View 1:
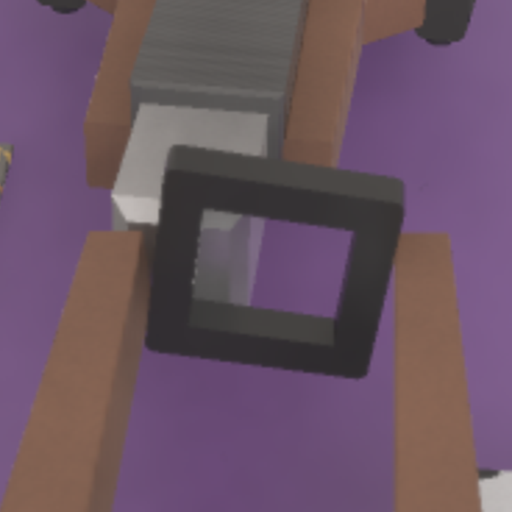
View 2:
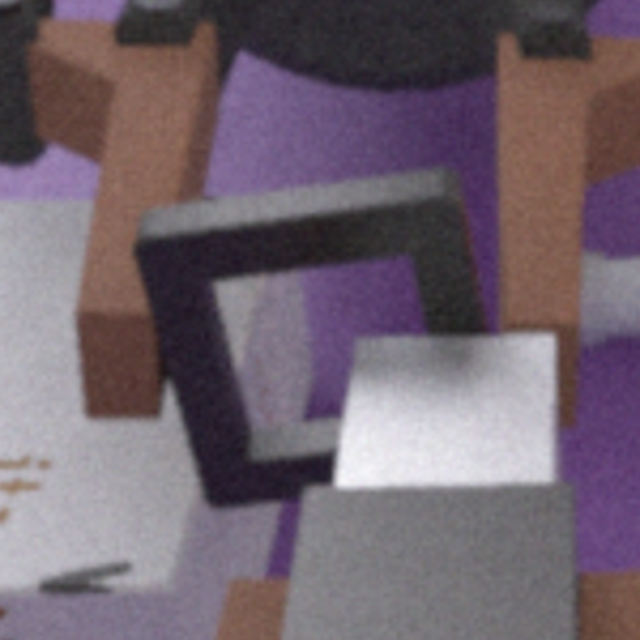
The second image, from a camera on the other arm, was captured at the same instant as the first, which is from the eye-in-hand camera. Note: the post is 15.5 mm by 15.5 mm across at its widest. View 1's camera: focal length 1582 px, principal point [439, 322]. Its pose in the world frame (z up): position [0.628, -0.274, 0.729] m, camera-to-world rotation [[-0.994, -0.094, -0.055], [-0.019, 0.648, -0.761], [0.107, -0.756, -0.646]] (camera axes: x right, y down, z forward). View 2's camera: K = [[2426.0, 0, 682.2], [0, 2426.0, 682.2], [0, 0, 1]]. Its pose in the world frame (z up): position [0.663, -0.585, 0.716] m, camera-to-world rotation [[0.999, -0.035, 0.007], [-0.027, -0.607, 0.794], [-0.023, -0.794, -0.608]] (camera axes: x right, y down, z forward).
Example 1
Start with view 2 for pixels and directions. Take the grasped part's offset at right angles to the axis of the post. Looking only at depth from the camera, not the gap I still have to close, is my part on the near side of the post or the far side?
It's on the near side.

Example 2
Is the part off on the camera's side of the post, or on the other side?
the camera's side

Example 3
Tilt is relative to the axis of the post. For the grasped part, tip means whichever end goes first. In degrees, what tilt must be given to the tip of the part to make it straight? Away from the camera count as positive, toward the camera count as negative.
+2°

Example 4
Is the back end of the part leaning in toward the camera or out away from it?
away

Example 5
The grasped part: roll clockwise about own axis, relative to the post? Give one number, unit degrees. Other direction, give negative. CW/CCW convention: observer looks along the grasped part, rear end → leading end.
6

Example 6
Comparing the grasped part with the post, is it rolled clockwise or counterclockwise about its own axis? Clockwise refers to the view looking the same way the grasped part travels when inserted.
clockwise

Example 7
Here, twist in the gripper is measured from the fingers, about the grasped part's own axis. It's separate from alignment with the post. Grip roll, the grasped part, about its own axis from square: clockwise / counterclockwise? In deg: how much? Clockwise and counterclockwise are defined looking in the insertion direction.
10 deg clockwise

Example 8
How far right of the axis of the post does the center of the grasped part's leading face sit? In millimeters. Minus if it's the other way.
-11

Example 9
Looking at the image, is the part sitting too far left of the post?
Yes

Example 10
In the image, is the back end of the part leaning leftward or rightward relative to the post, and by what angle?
Leftward, 2°
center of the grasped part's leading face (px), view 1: [273, 252]
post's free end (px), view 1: [179, 266]
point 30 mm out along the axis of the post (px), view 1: [135, 445]
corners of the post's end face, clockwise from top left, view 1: [127, 221], [230, 229], [229, 310], [130, 302]
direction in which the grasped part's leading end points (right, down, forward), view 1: [-0.02, -0.65, 0.76]
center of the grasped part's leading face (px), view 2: [327, 361]
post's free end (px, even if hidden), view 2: [463, 406]
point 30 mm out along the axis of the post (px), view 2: [477, 223]
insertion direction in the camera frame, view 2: [0.03, 0.64, -0.77]
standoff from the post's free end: 1 mm
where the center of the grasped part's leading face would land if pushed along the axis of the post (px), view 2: [325, 368]
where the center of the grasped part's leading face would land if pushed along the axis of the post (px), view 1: [274, 247]

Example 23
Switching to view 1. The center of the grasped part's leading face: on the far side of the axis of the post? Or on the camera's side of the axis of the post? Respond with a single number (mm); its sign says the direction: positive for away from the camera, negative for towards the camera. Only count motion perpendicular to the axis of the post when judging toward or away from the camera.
-5
